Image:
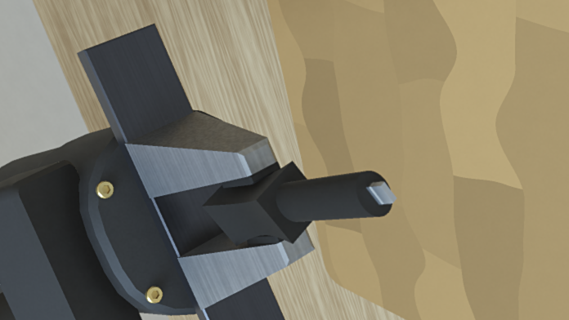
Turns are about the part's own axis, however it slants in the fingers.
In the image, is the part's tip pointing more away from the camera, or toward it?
Toward

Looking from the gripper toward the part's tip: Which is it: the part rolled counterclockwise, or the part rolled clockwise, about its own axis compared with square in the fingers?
Clockwise
